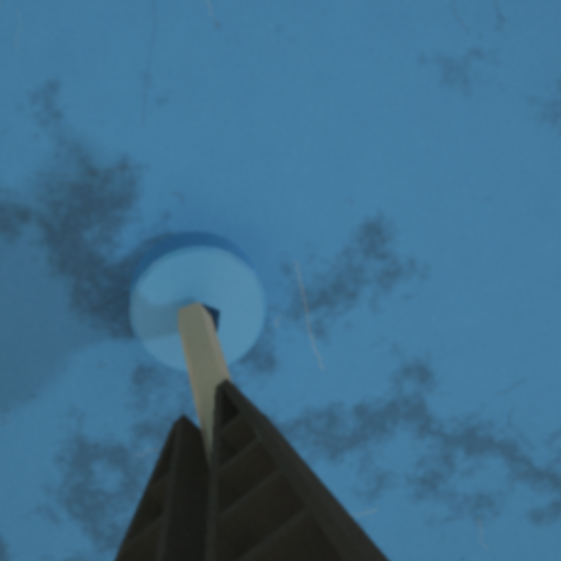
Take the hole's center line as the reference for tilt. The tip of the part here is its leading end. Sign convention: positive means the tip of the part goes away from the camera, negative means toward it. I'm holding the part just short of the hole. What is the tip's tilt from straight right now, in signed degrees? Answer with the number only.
-4.6

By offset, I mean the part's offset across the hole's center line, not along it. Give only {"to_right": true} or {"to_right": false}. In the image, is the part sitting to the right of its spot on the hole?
{"to_right": false}

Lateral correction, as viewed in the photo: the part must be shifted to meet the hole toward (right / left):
Right

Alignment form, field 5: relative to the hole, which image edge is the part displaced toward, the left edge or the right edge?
Left edge

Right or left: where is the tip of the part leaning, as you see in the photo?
left

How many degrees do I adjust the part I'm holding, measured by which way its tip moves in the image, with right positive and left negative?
2.5°

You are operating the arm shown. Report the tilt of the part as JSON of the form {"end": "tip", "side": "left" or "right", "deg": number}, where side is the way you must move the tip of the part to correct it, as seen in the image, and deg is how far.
{"end": "tip", "side": "right", "deg": 2.5}

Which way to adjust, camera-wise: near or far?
Far.

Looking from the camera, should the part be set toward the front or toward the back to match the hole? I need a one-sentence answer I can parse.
It should be set toward the back.
